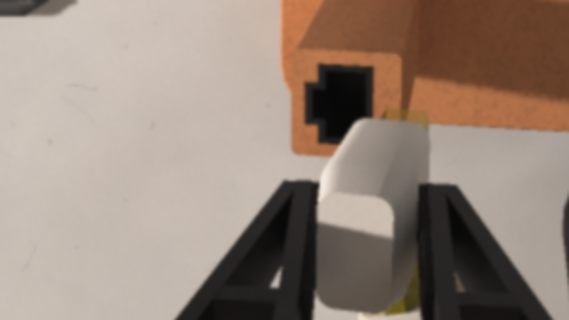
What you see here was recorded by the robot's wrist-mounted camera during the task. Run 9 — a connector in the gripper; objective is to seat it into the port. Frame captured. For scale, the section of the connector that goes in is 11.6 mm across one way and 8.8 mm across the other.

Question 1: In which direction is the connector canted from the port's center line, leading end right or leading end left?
Right
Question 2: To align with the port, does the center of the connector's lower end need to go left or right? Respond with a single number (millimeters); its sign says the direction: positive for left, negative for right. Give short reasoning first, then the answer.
Leading end at (406, 145), port at (345, 105)
Gap along the axis ≈ 10.9 mm
Pushed straight in, it lands at (412, 117)
Its miss has a component of 67.5 px right
Scale that way ≈ 6.07 px/mm
Offset = 67.5 / 6.07 = 11.1 mm
Answer: +11.1
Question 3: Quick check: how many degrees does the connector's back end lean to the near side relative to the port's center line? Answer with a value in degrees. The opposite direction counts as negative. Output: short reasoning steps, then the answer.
If it were straight, the connector would be seen about 25° from end-on
It's seen about 22° from end-on
Its back end leans 25 - 22 = 3° to the near side, so its leading end points to the far side
Answer: +3
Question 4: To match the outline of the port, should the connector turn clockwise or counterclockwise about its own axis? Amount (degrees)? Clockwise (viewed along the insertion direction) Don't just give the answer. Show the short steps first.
Across its leading end, its midline runs from (378, 142) to (434, 148)
Matched to the port, that would run from (378, 142) to (434, 148)
So it's rolled about 0°
Answer: 0°
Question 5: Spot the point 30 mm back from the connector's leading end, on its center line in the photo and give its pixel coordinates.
(368, 224)
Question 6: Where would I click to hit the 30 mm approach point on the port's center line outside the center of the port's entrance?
(316, 188)
